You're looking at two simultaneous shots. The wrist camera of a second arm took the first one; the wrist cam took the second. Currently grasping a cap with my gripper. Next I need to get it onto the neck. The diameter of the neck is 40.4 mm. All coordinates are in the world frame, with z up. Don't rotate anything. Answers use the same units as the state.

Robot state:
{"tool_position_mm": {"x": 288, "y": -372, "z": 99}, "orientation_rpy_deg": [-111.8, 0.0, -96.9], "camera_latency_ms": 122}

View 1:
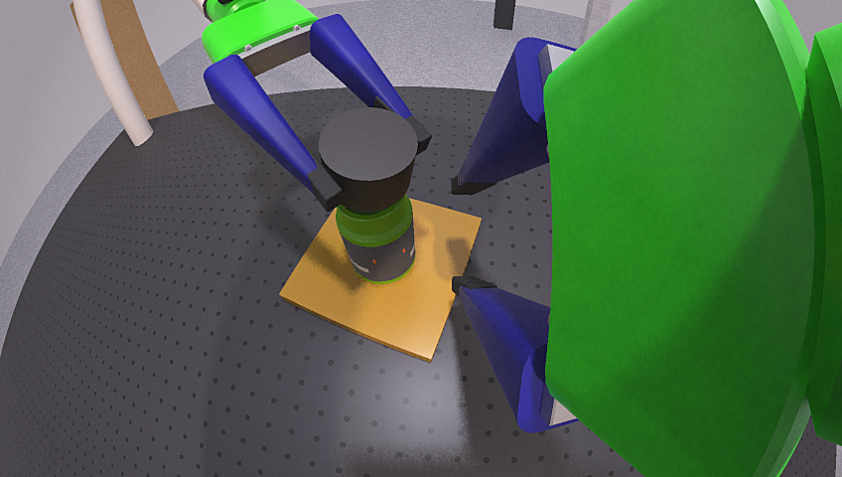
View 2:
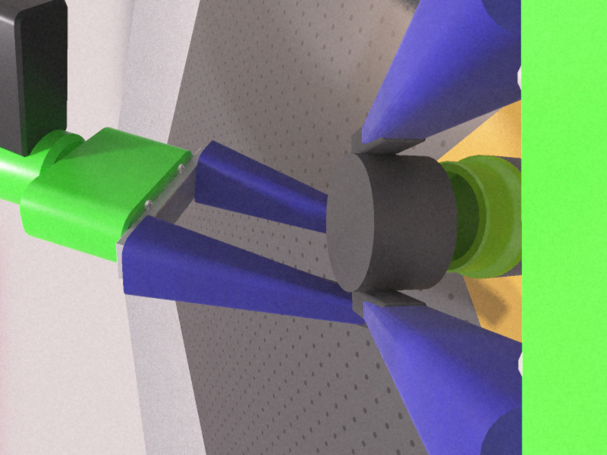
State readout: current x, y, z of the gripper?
{"x": 288, "y": -372, "z": 99}
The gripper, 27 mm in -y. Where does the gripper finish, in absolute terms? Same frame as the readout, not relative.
{"x": 288, "y": -399, "z": 99}
